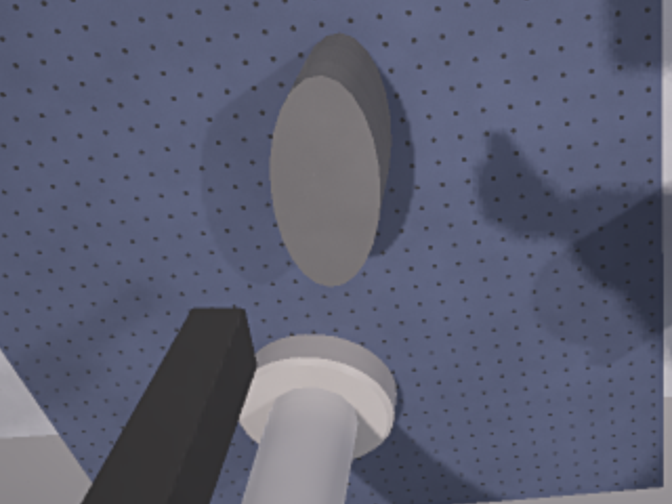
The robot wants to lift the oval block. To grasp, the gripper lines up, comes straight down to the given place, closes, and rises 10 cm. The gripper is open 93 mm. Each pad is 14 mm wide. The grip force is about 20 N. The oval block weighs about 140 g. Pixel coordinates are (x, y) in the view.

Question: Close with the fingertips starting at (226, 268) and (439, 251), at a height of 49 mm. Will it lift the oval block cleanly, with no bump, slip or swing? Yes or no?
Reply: No
